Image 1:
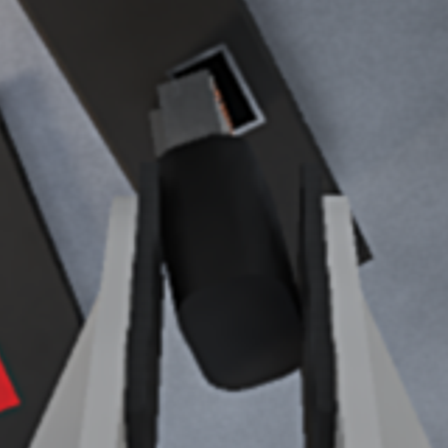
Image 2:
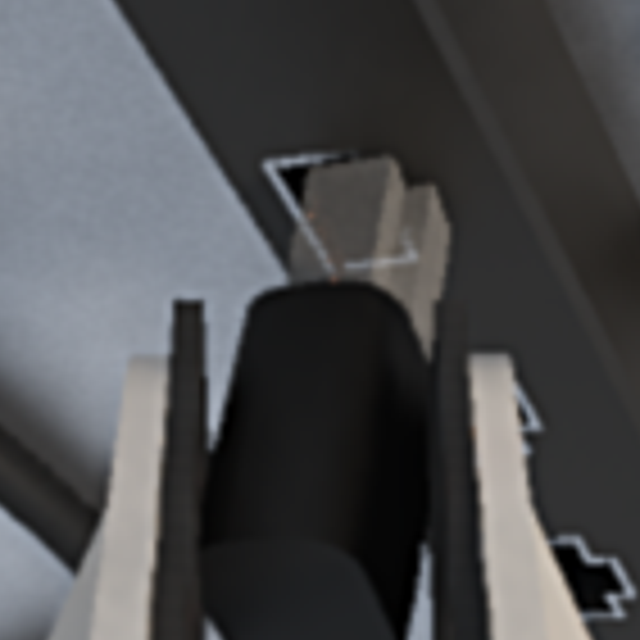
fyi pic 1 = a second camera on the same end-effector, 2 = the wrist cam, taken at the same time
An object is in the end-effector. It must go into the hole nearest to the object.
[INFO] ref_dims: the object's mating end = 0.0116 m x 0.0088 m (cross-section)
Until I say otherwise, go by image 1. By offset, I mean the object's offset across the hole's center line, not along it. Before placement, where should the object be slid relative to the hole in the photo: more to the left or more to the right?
It should be slid more to the right.

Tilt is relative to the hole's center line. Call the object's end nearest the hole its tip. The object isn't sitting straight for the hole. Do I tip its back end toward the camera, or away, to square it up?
Toward

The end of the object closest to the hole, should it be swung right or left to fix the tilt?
It should be swung left.

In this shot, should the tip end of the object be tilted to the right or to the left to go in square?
It should be tilted to the left.

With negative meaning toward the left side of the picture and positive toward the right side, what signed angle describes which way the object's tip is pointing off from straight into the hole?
+5°

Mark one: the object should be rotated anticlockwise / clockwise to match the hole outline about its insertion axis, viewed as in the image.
anticlockwise
